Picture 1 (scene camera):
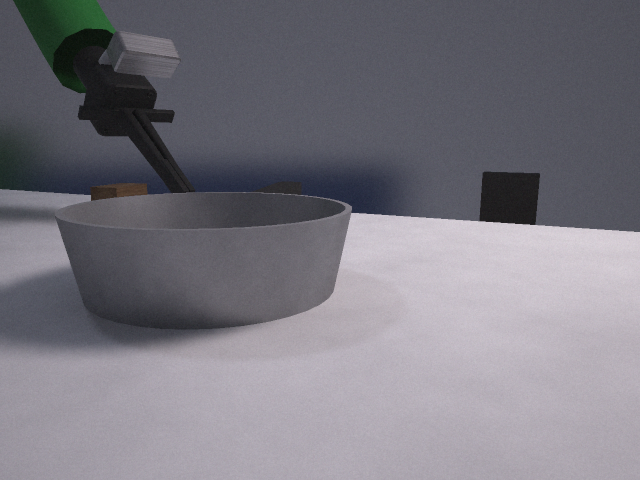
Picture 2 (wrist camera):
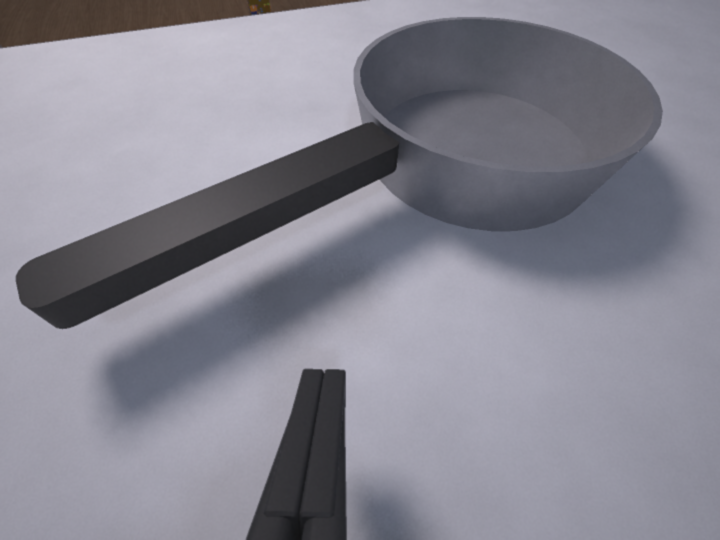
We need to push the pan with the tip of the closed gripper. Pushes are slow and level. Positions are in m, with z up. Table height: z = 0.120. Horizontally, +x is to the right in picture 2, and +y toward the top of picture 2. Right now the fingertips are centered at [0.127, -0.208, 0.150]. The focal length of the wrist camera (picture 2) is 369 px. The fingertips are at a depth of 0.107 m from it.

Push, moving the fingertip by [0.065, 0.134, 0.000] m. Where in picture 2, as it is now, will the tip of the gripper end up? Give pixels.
[469, 125]

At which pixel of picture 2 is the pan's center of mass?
[470, 133]

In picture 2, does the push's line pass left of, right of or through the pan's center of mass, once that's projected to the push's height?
Through it

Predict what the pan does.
It slides along with almost no turn.

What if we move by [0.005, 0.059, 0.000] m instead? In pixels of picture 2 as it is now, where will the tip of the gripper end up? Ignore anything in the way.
[345, 236]

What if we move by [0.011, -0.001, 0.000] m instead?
[363, 392]
